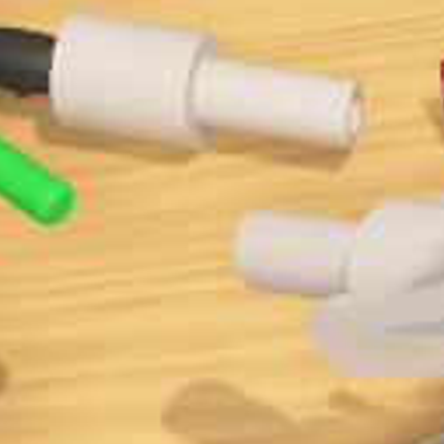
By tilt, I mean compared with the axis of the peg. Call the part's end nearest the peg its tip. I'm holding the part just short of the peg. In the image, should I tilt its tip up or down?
Up

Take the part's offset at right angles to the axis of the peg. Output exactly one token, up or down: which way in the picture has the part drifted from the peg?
up

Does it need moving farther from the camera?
No.

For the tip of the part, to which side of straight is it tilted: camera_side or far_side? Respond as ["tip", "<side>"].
["tip", "far_side"]

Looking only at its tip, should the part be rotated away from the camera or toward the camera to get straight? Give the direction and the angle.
Toward the camera, 19°

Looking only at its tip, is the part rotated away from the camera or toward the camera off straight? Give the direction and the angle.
Away from the camera, 19°
